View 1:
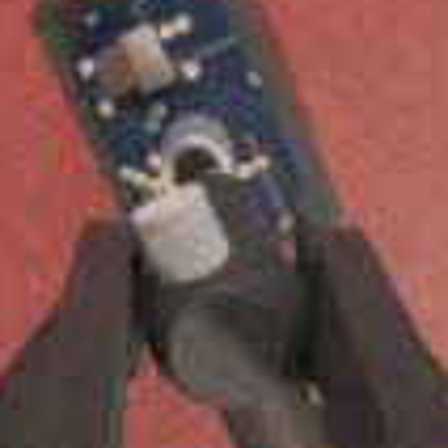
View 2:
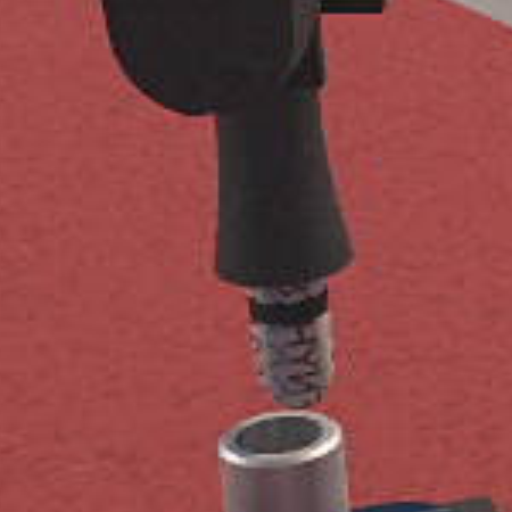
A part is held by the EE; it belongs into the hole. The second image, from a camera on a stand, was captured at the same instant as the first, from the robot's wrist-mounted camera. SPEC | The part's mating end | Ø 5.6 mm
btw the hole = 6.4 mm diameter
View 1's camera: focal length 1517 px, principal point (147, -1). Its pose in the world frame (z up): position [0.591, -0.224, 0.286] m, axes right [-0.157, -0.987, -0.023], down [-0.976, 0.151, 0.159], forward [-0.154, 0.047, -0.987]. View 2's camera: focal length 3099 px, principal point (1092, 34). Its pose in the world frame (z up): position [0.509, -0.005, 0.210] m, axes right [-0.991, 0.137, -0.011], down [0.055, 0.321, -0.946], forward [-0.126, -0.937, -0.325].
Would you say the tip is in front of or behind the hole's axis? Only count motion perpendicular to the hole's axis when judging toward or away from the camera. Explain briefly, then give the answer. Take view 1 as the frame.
View 1: tip at (213, 186), hole at (196, 173)
View 2: tip at (299, 399), hole at (279, 434)
Let g be the gap along the axis, d the offset away from view 1's camera, and s the offset to the right in view 1
s ≈ 1.9 mm
In view 1 it looks 1.6 mm out along the axis: 0.27 g + 0.96 d - 0.02 s = 1.6
In view 2 it looks 2.4 mm out along the axis: 0.9 g - 0.11 d + 0.41 s = 2.4
Solving: g = 1.9 mm, d = 1.2 mm
Final answer: behind

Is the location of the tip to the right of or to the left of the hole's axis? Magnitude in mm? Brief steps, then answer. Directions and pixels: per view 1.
Tip at (213, 186), hole at (196, 173)
Gap along the axis ≈ 1.9 mm
Pushed straight in, it lands at (213, 182)
Its miss has a component of 16.0 px to the right
Scale that way ≈ 8.26 px/mm
Offset = 16.0 / 8.26 = 1.9 mm
Final answer: right, 1.9 mm

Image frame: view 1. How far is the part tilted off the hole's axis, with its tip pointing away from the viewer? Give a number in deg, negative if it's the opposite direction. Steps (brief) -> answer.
If it were straight, the part would be seen about 16° from end-on
It's seen about 16° from end-on
Its tail end leans 16 - 16 = 0°
Final answer: 0

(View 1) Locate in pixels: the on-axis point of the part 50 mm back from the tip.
(226, 344)

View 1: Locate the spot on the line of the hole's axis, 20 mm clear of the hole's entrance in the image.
(198, 224)

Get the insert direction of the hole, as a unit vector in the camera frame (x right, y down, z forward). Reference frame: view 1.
[0.02, -0.16, 0.99]

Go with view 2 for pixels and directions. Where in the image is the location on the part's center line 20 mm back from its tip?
(271, 147)

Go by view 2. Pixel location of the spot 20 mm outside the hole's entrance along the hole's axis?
(252, 182)

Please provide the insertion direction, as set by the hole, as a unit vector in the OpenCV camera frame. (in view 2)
[0.01, 0.95, 0.33]

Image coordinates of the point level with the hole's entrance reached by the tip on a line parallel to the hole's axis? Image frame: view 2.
(301, 422)
